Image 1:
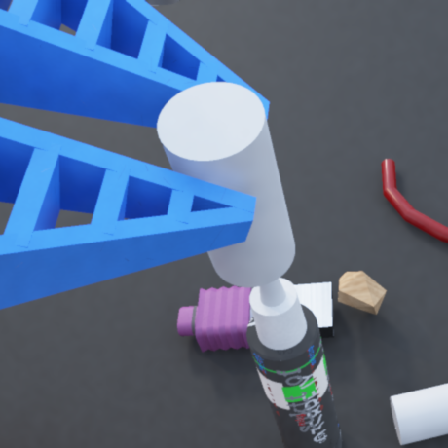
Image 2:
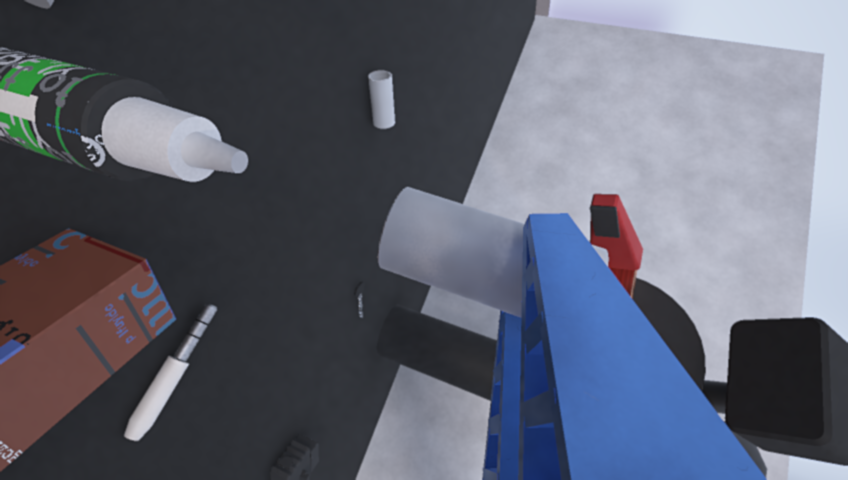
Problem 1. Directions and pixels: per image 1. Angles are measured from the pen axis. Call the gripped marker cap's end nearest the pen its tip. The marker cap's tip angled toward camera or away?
away
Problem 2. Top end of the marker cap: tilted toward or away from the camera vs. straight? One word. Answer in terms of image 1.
toward
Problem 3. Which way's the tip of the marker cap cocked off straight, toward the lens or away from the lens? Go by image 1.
Away
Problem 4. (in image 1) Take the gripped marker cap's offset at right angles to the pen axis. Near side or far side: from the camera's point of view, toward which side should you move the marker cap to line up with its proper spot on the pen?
Far side
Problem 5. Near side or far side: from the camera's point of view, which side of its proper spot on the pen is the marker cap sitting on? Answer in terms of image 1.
Near side
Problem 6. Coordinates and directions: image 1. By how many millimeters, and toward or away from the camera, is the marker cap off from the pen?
16 mm toward the camera.
